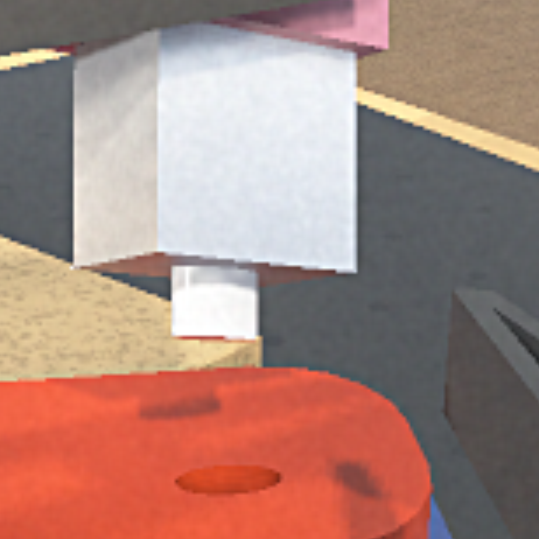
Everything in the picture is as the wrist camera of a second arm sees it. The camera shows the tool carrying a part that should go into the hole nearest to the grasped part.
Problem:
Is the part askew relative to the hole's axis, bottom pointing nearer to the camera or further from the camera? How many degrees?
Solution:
30.9° nearer

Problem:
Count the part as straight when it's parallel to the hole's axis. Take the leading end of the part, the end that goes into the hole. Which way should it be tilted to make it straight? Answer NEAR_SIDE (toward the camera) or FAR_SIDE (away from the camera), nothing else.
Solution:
FAR_SIDE

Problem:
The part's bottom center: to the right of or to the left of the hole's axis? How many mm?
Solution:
1 mm left

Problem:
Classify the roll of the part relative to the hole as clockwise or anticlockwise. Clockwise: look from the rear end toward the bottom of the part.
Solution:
Anticlockwise
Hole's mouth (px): (228, 479)
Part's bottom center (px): (214, 338)
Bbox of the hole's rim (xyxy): [175, 464, 281, 494]
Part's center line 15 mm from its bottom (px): (215, 145)
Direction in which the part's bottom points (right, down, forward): [-0.01, 1.00, -0.06]
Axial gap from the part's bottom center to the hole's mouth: 12 mm
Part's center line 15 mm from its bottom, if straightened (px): (214, 153)
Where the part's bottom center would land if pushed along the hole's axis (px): (215, 473)
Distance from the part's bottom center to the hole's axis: 1 mm
